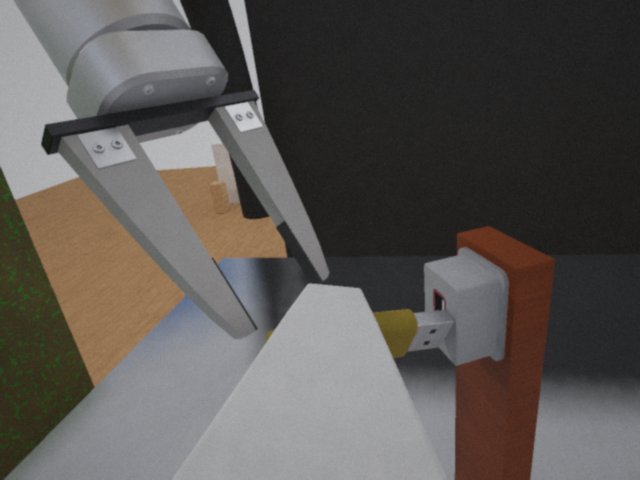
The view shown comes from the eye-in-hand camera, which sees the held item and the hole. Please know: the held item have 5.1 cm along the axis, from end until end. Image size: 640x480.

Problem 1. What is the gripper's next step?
Tilt the held item's rear end 7° toward the bottom of the picture and 9° further from the camera, pivoting on its leading end. Roll it 21° anticlockwise, as seen from its rear end. Shift the held item 4.4 mm toward the top of the picture and 2.3 mm further from the camera. Then push it straight in.
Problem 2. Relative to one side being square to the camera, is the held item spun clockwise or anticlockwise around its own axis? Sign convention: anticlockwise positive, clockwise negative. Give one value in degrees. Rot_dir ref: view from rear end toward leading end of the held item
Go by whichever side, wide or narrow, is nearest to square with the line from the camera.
34
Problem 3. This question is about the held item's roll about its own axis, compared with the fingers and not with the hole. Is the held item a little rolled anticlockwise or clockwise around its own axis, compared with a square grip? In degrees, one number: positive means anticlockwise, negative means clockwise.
-21
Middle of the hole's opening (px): [439, 313]
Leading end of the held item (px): [443, 328]
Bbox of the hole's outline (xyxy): [434, 291, 444, 336]
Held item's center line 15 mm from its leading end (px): [396, 334]
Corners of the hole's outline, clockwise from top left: [434, 291], [444, 299], [444, 336], [435, 326]
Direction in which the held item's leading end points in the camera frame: [0.95, -0.04, 0.31]
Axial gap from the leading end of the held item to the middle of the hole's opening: 1.4 mm
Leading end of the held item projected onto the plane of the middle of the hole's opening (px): [447, 327]
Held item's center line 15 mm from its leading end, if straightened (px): [395, 342]
